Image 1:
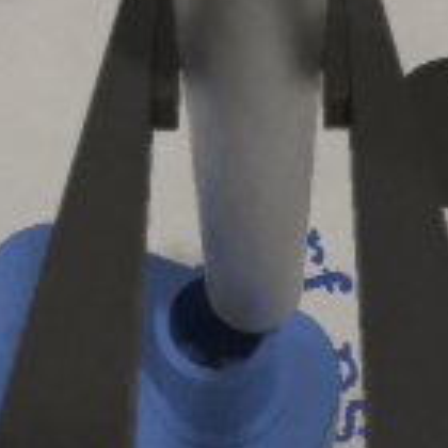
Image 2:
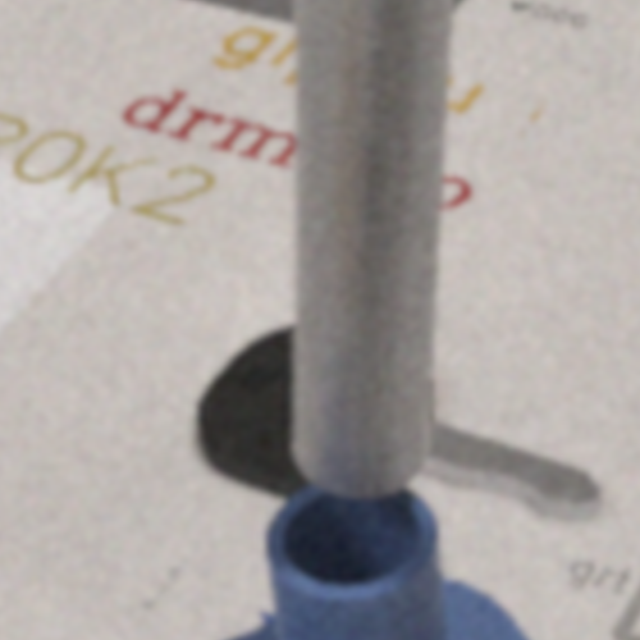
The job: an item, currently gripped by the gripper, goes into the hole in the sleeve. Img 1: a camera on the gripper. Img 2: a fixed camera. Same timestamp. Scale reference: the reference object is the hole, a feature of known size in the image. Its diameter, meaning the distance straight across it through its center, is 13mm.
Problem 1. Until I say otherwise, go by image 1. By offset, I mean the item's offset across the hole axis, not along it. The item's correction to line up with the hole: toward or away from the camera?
Toward

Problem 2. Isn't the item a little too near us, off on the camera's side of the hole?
No

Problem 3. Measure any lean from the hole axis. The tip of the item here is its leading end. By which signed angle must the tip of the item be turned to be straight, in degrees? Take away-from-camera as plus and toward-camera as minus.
-8°

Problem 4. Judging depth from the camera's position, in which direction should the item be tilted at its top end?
Away from the camera's position

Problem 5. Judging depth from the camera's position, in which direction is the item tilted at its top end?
Toward the camera's position

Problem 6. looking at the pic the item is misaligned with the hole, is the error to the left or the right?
to the right

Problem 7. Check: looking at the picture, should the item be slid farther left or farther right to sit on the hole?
Farther left

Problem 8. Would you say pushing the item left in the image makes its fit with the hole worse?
No
